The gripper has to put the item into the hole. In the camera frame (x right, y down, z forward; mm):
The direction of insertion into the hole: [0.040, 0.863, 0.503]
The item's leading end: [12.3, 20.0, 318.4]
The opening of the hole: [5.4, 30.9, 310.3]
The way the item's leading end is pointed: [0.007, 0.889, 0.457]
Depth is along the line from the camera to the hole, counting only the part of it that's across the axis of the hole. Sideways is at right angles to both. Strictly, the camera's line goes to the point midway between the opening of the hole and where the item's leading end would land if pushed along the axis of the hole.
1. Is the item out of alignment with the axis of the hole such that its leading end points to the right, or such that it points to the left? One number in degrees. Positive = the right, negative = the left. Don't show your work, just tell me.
-2

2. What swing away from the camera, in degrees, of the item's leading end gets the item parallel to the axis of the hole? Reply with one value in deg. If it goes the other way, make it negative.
3

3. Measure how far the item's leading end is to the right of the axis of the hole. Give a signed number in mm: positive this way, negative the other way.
7.0

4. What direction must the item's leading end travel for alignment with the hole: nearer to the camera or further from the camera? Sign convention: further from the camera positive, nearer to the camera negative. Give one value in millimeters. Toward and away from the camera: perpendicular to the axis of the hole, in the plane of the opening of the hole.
-12.5
